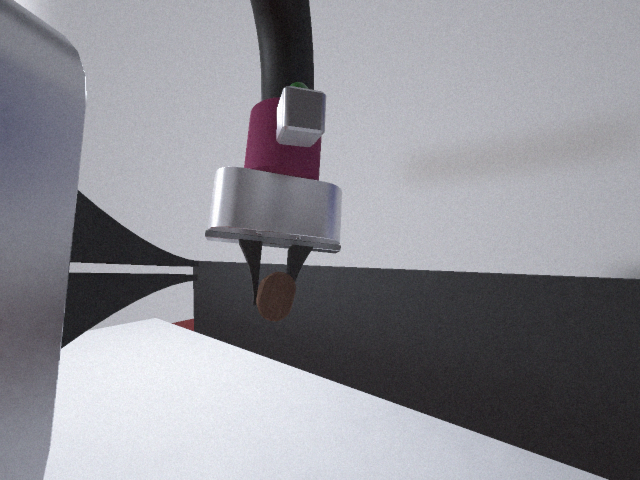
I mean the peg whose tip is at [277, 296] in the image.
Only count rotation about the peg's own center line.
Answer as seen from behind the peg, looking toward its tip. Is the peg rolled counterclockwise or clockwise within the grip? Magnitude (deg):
counterclockwise, 10°
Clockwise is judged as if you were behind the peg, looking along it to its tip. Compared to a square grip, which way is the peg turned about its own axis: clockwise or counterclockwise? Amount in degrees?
counterclockwise, 10°
